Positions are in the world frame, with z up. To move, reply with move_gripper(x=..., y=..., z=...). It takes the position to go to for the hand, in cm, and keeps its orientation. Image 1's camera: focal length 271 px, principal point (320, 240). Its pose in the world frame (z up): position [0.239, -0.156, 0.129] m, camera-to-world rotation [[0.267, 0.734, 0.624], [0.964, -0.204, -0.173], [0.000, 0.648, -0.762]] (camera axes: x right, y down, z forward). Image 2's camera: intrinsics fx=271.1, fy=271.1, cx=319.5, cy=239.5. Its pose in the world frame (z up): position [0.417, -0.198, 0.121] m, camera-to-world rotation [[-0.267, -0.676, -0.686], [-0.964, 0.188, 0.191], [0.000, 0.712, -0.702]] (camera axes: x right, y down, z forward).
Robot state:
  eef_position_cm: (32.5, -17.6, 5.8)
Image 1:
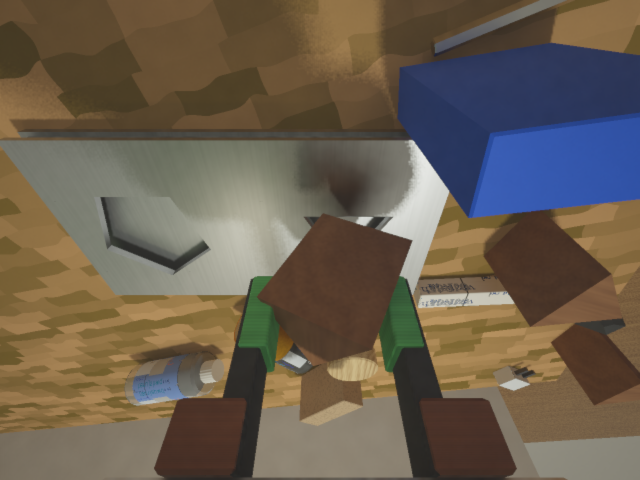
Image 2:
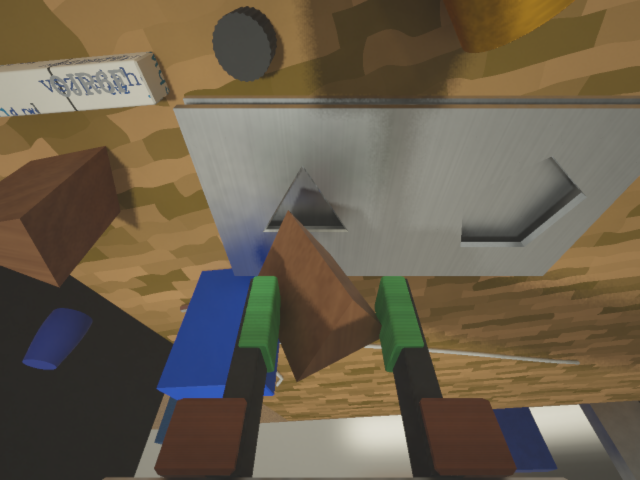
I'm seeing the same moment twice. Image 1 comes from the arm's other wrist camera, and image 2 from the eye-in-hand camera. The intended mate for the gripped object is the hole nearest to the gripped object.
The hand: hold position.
move_gripper(x=32.5, y=-17.6, z=5.8)
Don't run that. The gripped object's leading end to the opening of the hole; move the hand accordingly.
move_gripper(x=33.2, y=-18.4, z=4.1)
